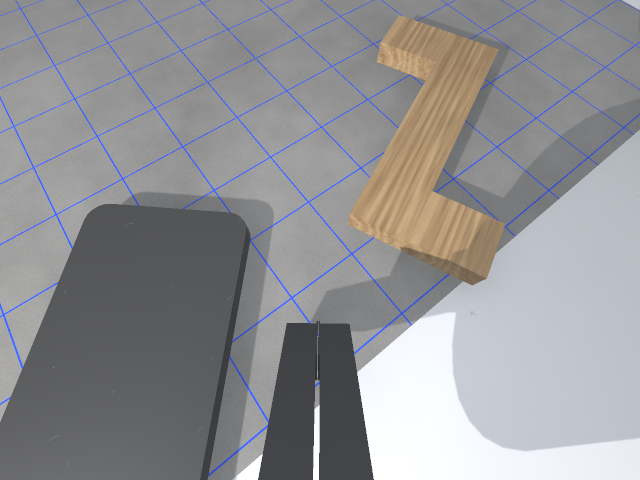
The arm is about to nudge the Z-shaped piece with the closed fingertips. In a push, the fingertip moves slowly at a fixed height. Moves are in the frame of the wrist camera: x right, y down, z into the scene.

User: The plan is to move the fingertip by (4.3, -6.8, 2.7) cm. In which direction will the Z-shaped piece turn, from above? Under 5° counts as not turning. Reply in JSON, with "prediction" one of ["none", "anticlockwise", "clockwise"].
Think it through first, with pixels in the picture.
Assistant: The push goes from (318, 332) to (407, 174).
In the picture, it goes mostly up.
The center of mass is at (430, 128).
The push's line passes through the center of mass.
Pushing up, through the center of mass, slides it with almost no turn.
Answer: {"prediction": "none"}

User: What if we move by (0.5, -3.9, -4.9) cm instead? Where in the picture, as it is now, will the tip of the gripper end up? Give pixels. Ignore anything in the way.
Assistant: (337, 228)
